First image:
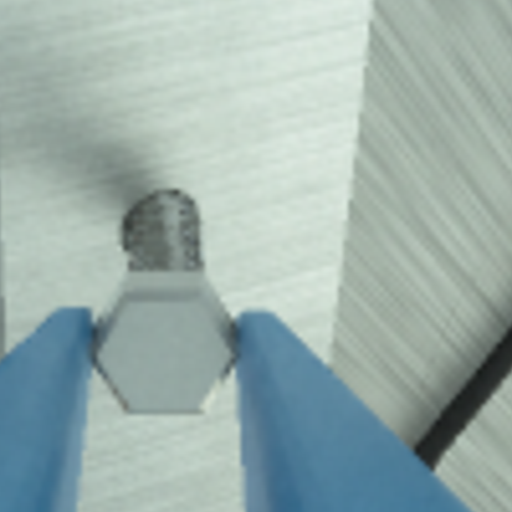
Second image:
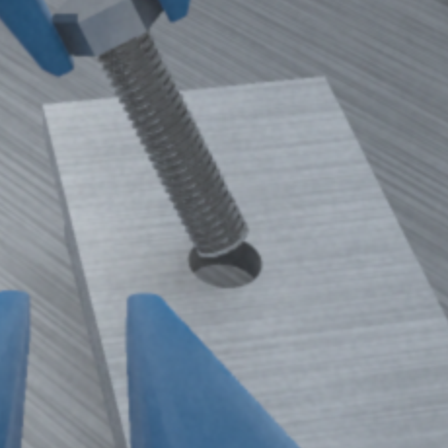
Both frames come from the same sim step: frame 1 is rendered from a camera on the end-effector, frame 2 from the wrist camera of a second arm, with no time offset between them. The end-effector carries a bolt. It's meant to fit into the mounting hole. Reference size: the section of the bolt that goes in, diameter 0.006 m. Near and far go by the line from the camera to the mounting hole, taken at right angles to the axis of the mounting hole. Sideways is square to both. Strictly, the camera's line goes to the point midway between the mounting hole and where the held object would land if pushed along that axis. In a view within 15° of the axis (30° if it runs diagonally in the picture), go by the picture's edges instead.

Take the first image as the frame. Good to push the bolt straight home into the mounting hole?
No. Swing the bolt's rear end 11 degrees to the right and 31 degrees further from the camera, pivoting on its tip. Shift the bolt 1 mm to the left and 1 mm further from the camera. Then slide it straight in.

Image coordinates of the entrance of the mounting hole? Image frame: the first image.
[158, 224]

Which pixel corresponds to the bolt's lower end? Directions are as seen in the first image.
[167, 224]

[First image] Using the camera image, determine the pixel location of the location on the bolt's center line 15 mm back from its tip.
[165, 285]

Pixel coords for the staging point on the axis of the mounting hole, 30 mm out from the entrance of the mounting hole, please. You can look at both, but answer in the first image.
[321, 461]

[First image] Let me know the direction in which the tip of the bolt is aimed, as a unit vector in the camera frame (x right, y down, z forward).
[0.02, -0.18, 0.98]

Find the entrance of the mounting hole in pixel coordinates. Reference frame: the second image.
[225, 261]

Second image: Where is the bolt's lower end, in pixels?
[223, 241]

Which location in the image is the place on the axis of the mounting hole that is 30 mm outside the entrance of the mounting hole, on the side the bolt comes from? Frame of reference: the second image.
[246, 20]

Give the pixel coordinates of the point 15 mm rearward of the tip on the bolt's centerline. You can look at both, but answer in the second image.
[160, 116]

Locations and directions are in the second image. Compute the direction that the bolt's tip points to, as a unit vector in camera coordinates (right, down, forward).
[0.44, 0.86, 0.24]

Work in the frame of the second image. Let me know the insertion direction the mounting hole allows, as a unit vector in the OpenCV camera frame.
[0.00, 0.82, 0.57]

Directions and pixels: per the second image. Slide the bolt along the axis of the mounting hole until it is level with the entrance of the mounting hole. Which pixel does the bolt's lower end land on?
[222, 253]

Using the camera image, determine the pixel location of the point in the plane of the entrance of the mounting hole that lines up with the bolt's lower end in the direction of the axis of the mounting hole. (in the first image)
[159, 213]

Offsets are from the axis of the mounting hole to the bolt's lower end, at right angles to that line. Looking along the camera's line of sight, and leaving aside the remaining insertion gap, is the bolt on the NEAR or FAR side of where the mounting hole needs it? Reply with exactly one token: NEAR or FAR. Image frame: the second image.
FAR
